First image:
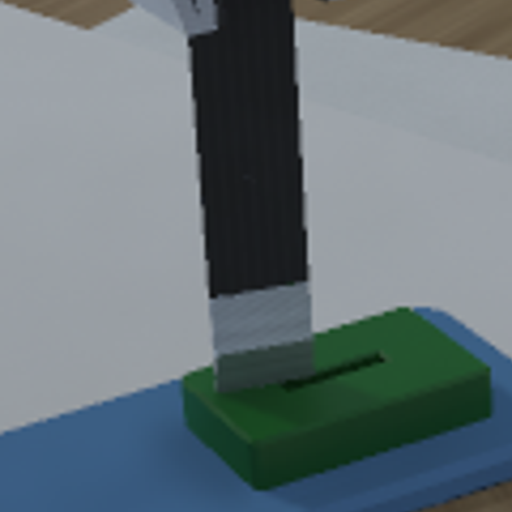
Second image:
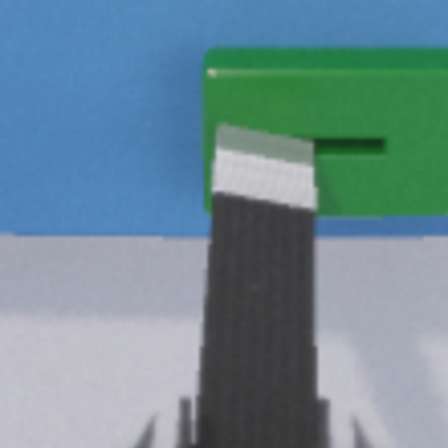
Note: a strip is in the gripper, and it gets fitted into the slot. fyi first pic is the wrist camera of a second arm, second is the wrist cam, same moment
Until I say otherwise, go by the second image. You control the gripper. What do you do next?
Tilt the strip's back end 6° toward the camera, pivoting on its tip. Roll it 13° counterclockwise, as seen from its back end. Move the strip 6.2 mm right and 1.7 mm away from the camera. Then guide it straight in.
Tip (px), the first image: (265, 382)
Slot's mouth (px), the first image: (334, 370)
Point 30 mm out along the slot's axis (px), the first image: (307, 65)
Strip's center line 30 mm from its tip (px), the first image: (245, 90)
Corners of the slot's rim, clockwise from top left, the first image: (279, 382), (378, 351), (387, 359), (288, 390)
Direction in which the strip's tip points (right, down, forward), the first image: [0.06, 0.86, 0.51]
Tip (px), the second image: (265, 135)
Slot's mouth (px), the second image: (332, 147)
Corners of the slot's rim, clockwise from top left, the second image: (278, 139), (386, 139), (385, 155), (278, 156)
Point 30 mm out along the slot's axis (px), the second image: (347, 345)
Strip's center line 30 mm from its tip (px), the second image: (258, 361)
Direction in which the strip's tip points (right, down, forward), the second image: [0.10, -0.53, 0.85]
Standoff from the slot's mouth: 0.2 mm
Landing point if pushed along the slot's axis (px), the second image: (265, 135)
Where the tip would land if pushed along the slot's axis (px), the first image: (265, 383)
